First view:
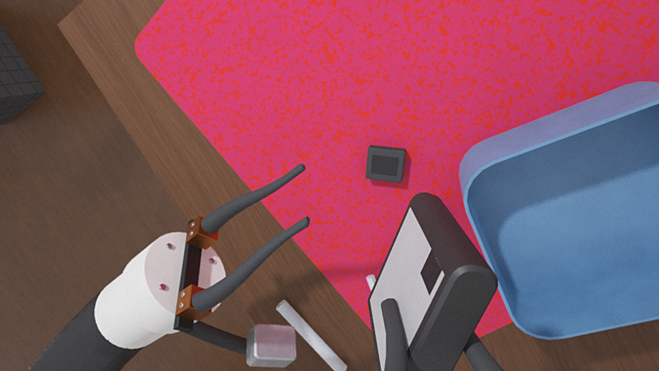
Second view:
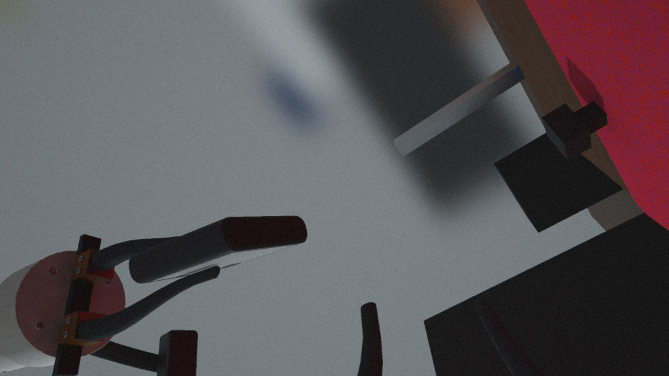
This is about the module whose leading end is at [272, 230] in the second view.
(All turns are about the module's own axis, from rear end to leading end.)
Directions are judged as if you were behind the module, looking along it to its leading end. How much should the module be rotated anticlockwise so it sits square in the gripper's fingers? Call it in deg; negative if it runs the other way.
19
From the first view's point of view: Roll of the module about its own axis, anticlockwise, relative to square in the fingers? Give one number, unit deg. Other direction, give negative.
-19
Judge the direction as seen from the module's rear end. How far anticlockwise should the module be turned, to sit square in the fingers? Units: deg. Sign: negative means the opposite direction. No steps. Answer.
19
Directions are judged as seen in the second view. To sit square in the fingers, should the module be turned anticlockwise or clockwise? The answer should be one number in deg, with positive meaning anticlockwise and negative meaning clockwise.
-19
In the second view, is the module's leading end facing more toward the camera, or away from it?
toward
